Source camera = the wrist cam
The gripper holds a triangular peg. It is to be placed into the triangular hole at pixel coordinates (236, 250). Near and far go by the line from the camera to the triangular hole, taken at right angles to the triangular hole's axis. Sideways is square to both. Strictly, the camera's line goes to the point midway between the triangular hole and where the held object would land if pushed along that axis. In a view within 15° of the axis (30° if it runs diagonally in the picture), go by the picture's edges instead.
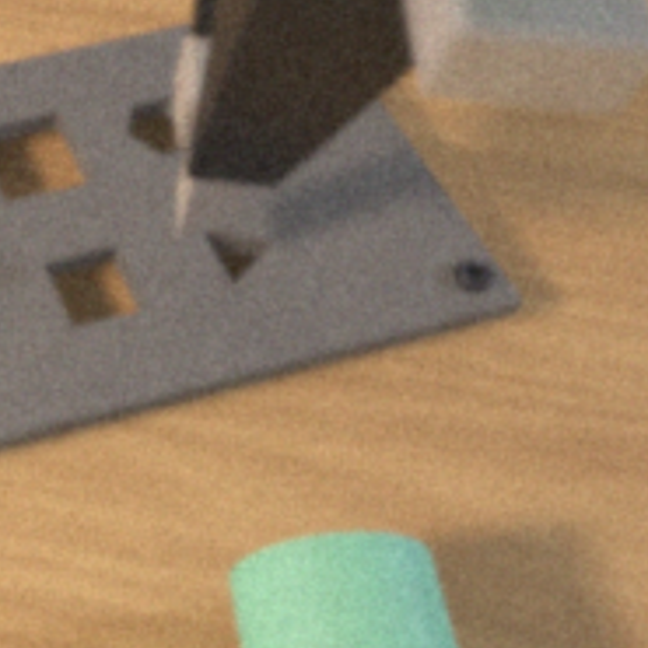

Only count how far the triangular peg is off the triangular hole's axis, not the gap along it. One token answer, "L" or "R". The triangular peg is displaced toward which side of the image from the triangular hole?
L

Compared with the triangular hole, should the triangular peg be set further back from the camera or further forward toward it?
Further back

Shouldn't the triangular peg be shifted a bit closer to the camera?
No

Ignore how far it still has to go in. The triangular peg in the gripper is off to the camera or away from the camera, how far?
To the camera, 6 mm.

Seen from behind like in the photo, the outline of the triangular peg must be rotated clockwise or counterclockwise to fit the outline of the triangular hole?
counterclockwise

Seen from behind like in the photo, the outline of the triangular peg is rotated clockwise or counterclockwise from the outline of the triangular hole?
clockwise
